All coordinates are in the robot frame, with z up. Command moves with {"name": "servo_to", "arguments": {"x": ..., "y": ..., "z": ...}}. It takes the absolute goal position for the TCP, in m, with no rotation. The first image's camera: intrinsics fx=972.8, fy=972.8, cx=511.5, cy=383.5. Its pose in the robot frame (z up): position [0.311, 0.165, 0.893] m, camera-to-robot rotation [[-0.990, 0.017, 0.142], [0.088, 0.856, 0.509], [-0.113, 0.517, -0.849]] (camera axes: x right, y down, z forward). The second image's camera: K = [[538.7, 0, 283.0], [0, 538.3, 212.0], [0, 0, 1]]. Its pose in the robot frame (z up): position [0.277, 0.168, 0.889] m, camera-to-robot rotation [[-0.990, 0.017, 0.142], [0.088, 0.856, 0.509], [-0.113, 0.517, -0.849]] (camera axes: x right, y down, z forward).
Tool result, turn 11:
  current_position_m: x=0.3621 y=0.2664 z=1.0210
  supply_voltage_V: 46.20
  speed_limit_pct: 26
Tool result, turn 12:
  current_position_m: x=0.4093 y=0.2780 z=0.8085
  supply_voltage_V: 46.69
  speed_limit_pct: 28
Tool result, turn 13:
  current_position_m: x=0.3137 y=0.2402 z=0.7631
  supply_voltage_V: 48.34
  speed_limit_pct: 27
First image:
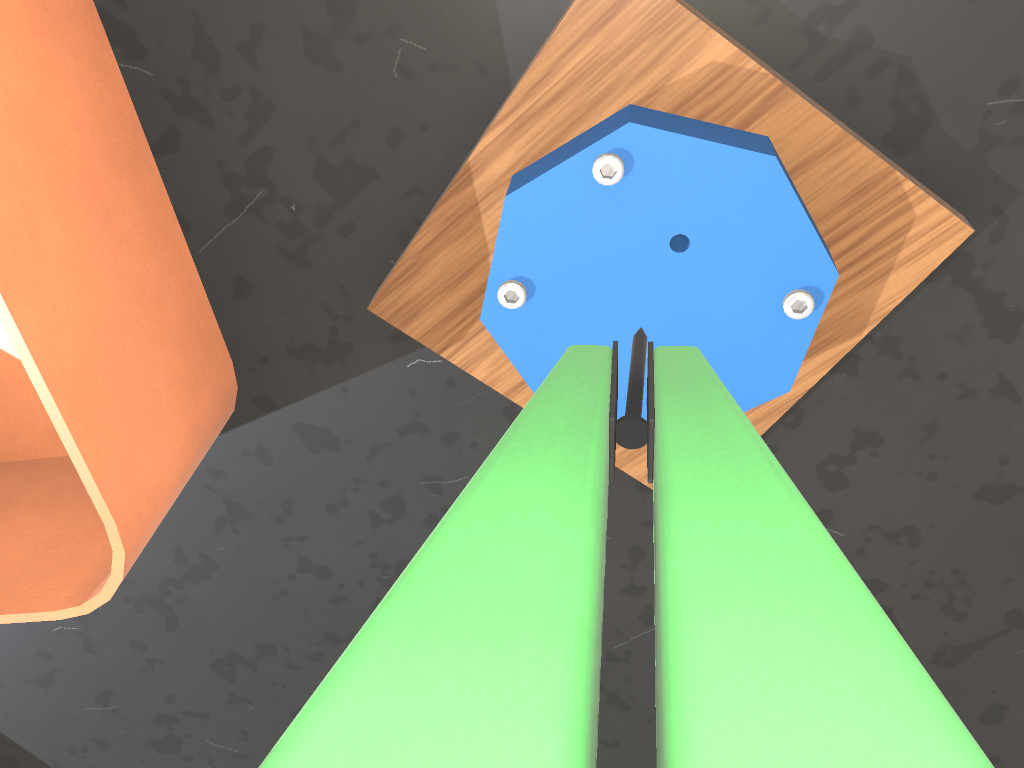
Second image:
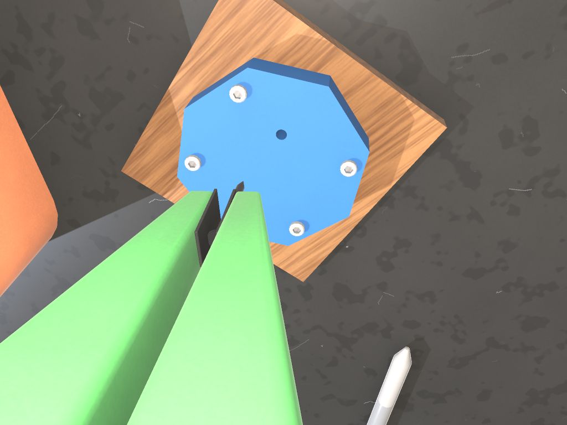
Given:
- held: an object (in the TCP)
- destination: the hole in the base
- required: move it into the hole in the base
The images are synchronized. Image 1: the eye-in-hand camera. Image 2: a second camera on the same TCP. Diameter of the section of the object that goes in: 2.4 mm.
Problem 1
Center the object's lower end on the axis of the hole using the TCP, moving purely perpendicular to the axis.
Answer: {"name": "servo_to", "arguments": {"x": 0.3061, "y": 0.2402, "z": 0.7631}}
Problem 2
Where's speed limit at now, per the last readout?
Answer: 27%
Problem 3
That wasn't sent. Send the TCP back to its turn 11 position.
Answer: {"name": "servo_to", "arguments": {"x": 0.3621, "y": 0.2664, "z": 1.0210}}
